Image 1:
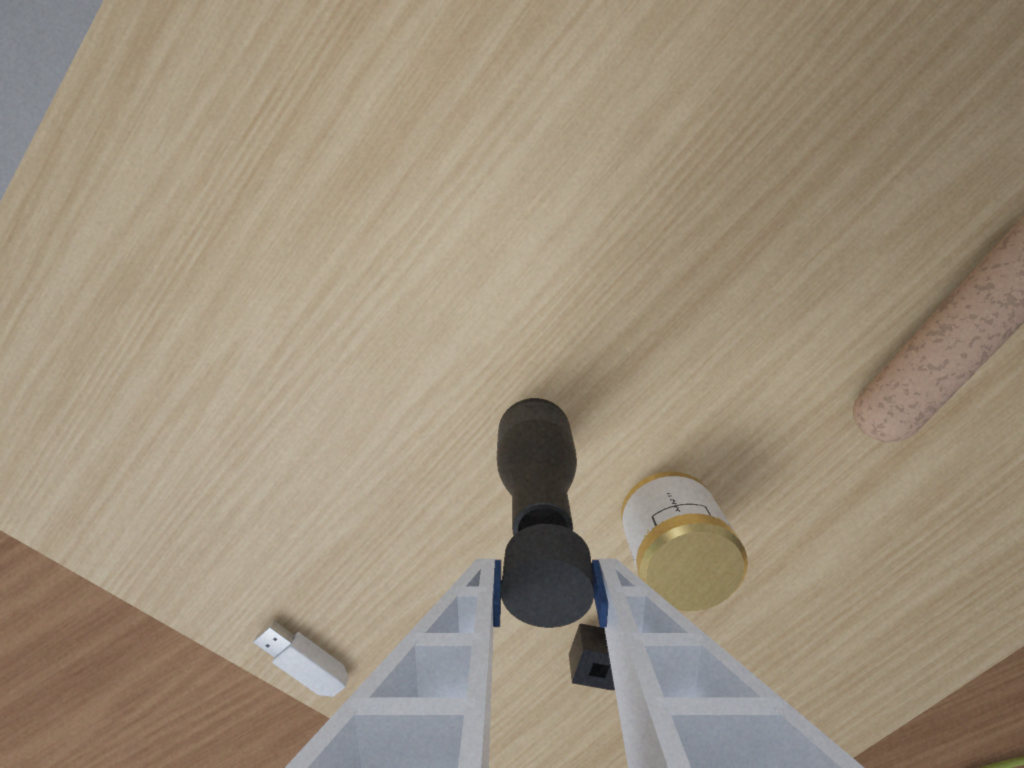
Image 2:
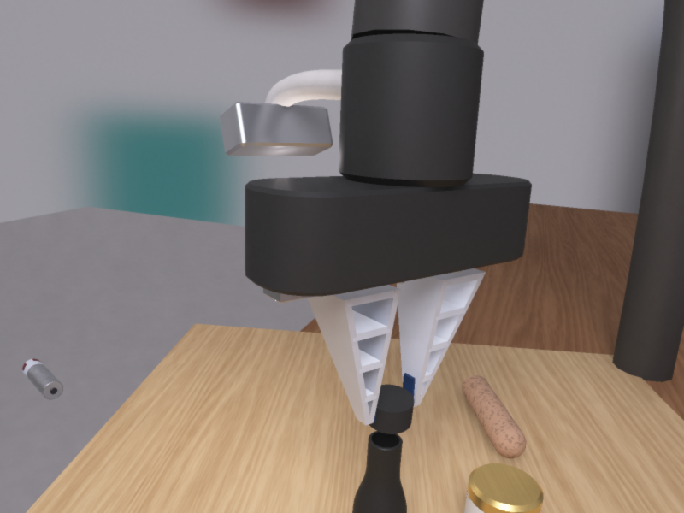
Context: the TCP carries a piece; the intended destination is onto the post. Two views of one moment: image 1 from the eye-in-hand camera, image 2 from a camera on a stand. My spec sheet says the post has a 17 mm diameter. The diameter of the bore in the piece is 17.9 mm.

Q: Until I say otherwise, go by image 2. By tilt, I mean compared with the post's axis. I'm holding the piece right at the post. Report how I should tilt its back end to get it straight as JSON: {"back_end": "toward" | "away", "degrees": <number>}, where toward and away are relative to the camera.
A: {"back_end": "away", "degrees": 7}

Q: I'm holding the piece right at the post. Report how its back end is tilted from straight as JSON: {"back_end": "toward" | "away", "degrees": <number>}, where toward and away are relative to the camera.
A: {"back_end": "toward", "degrees": 7}

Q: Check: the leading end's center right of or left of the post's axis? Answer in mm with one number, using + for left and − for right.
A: -1

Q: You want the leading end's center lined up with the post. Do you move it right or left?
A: Left

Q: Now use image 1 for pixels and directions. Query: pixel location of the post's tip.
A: x=542, y=529

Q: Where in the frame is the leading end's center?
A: x=547, y=557

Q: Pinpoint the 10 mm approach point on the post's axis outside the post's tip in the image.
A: x=544, y=552

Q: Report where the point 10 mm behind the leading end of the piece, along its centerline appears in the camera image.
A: x=547, y=586

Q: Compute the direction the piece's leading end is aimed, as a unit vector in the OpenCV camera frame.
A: [0.07, -0.43, 0.90]

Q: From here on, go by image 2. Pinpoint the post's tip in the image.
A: x=385, y=439

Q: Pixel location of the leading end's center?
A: x=388, y=419

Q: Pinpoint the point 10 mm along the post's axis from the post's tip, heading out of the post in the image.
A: x=386, y=421

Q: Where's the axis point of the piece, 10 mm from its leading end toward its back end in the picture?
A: x=390, y=402

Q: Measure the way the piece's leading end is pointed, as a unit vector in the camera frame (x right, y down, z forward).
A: [-0.06, 0.93, 0.37]

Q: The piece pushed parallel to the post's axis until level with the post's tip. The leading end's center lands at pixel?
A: x=387, y=439

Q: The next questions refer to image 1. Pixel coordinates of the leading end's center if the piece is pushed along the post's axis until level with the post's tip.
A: x=544, y=531
